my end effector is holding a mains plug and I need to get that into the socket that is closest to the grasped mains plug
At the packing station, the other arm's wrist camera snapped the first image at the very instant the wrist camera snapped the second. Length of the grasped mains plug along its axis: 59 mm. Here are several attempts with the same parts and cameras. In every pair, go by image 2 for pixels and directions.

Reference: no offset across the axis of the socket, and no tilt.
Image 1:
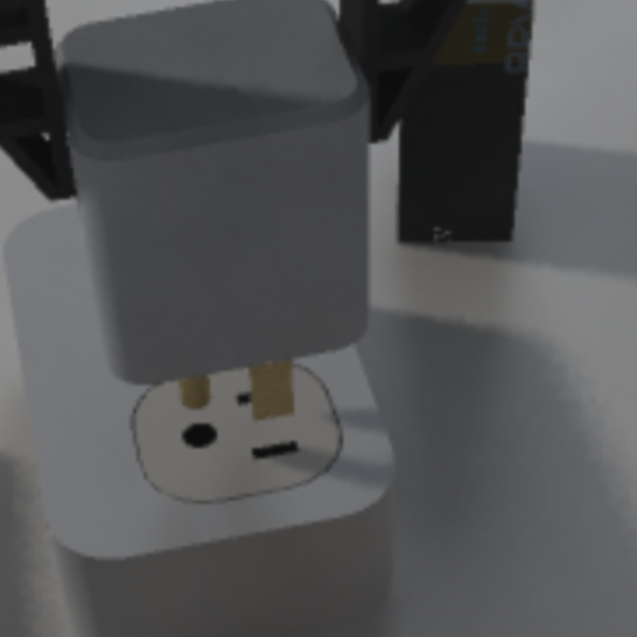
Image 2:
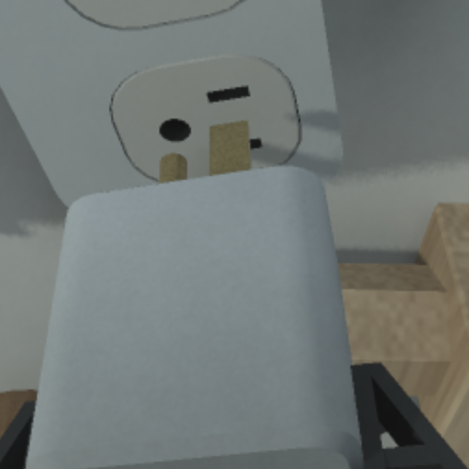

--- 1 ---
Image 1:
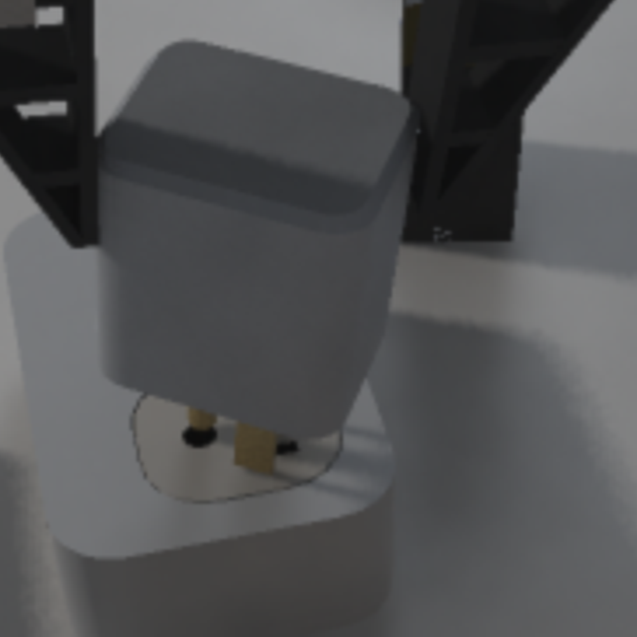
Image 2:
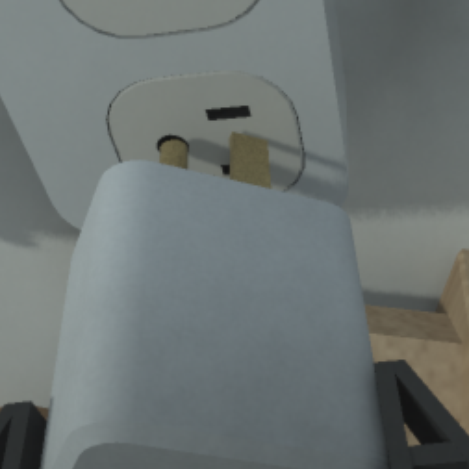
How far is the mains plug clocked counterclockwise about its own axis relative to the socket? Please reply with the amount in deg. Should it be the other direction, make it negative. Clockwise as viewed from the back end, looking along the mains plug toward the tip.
-31.2

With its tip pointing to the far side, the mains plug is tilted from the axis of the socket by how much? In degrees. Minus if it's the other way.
-1.6

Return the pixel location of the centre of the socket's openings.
(206, 144)

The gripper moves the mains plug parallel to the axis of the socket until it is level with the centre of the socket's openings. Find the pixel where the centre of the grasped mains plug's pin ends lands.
(207, 151)

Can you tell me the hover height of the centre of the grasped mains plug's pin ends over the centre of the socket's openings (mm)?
1
